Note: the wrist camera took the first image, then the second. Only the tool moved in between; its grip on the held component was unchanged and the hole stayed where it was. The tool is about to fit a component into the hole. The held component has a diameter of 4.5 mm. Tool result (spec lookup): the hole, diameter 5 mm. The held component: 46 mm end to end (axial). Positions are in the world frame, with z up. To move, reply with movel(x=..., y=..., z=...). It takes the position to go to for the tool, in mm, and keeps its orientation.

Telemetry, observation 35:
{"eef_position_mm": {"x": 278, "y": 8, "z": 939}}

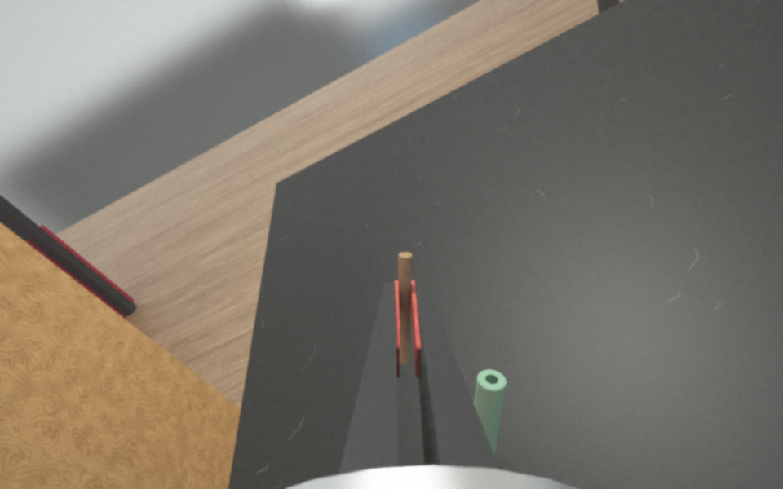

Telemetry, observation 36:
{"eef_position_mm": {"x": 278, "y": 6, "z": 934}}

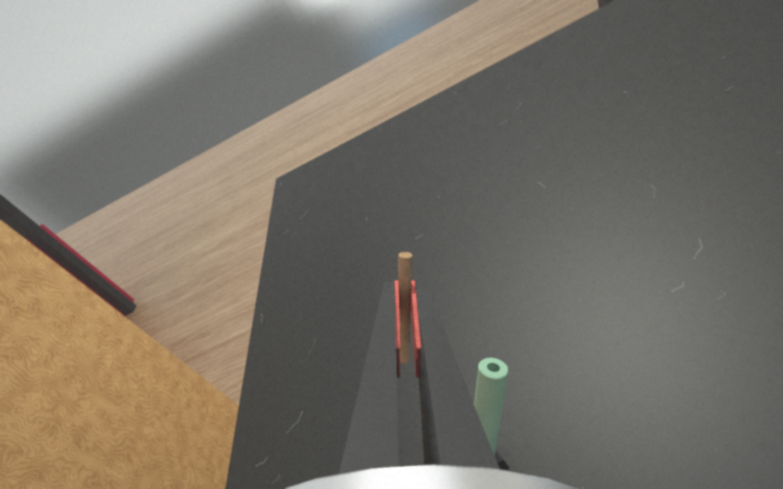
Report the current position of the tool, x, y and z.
{"x": 278, "y": 6, "z": 934}

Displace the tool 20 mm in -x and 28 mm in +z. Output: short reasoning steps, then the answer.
Now at {"x": 278, "y": 6, "z": 934}
Move by {"x": -20, "y": 0, "z": 28}
x: 278 - 20 = 258
y: 6 + 0 = 6
z: 934 + 28 = 962
Answer: movel(x=258, y=6, z=962)

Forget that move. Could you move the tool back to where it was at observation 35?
movel(x=278, y=8, z=939)
